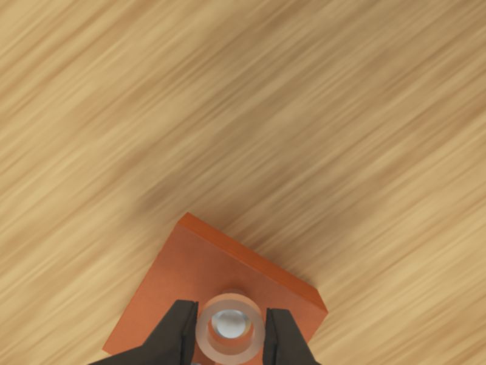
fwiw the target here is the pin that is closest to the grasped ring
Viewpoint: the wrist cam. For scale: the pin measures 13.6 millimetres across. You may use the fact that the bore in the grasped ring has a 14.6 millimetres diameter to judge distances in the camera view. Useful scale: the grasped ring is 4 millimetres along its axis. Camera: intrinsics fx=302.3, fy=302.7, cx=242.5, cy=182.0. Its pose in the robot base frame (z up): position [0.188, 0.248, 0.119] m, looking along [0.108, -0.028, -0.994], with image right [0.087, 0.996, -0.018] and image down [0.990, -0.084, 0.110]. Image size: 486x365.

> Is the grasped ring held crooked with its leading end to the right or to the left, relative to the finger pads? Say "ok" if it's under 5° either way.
ok
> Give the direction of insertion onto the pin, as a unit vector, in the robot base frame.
[0.00, 0.00, -1.00]
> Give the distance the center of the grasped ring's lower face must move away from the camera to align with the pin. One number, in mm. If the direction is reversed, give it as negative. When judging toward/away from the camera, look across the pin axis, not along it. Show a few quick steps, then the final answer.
Leading end at [231, 324], pin at [231, 324]
Gap along the axis ≈ 6.9 mm
Pushed straight on, it lands at [232, 312]
Its miss has a component of 11.8 px nearer to the camera
Scale that way ≈ 2.81 px/mm
Offset = 11.8 / 2.81 = 4.2 mm
=> 4.2
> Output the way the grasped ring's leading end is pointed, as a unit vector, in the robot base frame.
[0.00, 0.00, -1.00]
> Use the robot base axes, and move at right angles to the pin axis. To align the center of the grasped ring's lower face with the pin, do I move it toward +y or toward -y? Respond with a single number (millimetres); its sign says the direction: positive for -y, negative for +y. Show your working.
Move to the right ≈ 0.0 mm, along [0.18, 0.98, 0.00]
Move further from the camera ≈ 4.2 mm, along [0.98, -0.18, 0.00]
y: 0.0 × 0.98 + 4.2 × -0.18 = -0.8 mm
=> 0.8
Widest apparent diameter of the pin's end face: 29 px
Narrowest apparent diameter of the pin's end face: 27 px
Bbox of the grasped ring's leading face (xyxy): [198, 293, 264, 355]
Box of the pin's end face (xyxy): [216, 311, 245, 337]
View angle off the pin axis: 32°
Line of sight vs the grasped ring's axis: 32°
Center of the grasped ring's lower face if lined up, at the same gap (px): [229, 337]
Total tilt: 0°
